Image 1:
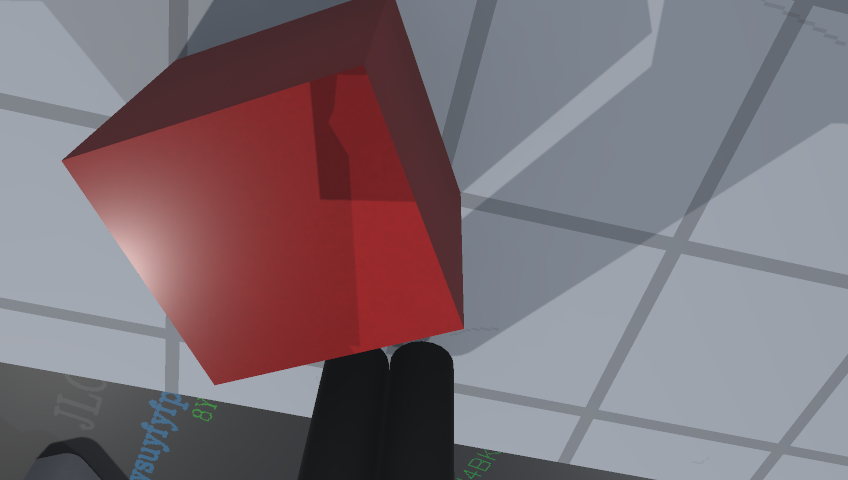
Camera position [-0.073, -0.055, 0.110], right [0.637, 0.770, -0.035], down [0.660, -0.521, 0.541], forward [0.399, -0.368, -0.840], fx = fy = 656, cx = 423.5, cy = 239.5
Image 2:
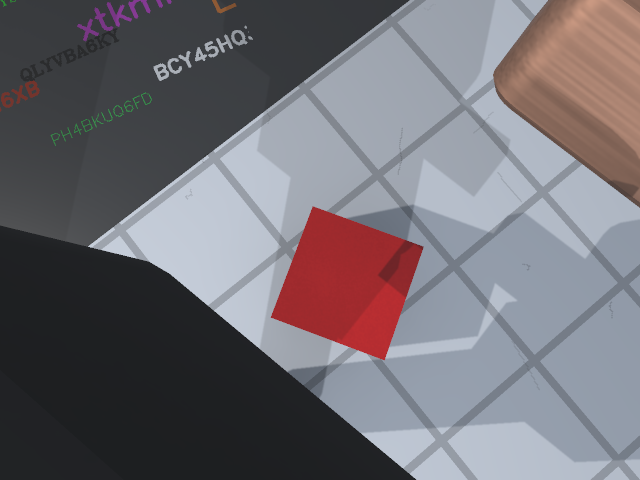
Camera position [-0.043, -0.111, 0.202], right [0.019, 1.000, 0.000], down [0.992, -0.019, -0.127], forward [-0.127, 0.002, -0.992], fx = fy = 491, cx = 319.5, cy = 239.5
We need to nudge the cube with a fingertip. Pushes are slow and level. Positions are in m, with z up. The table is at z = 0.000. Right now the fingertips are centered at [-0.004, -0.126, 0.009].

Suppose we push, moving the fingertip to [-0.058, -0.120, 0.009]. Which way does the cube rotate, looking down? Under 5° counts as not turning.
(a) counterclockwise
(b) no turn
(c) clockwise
c
